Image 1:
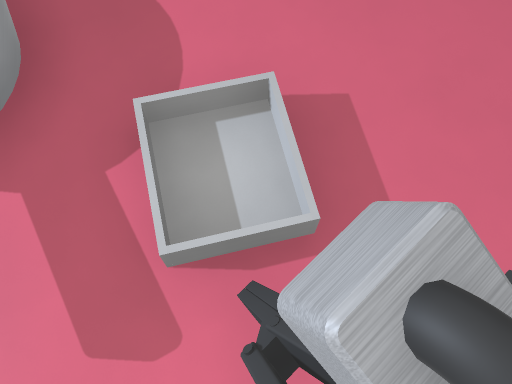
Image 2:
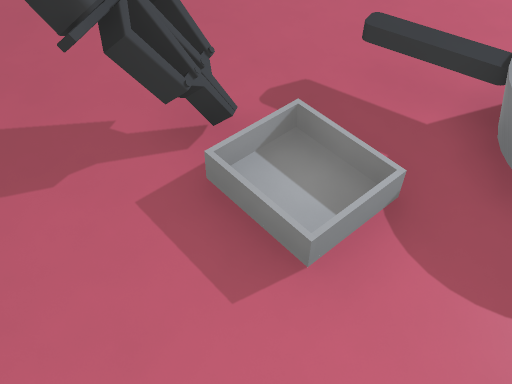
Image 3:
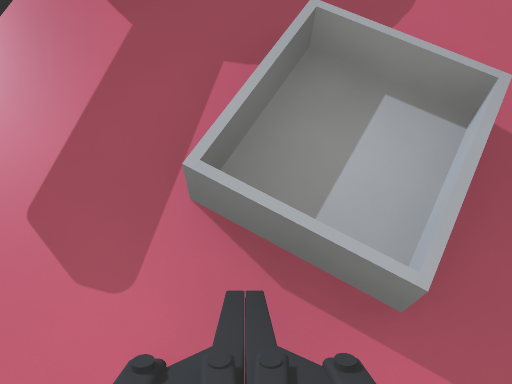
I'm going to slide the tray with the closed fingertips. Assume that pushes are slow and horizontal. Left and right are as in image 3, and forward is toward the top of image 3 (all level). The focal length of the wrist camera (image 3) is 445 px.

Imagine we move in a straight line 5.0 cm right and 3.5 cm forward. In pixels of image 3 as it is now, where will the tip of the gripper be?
(398, 214)

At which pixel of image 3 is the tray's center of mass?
(349, 142)

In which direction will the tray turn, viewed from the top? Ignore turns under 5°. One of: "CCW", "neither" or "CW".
CCW
